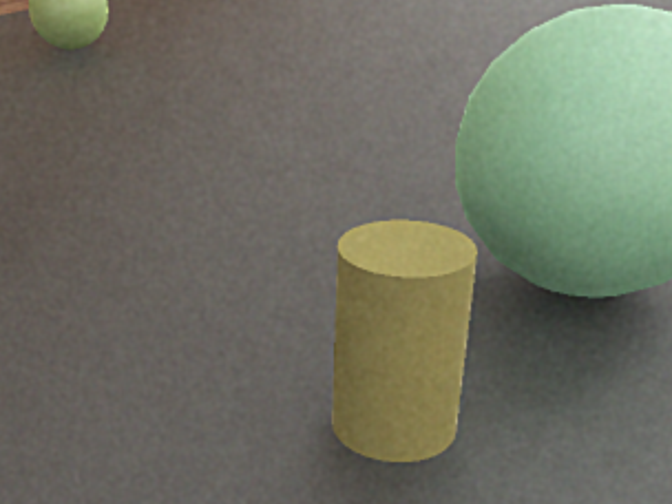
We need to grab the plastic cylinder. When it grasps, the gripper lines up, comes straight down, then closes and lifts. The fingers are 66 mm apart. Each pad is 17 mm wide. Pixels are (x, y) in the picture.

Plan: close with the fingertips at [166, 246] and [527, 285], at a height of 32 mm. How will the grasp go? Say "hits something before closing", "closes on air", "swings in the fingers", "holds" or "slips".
holds
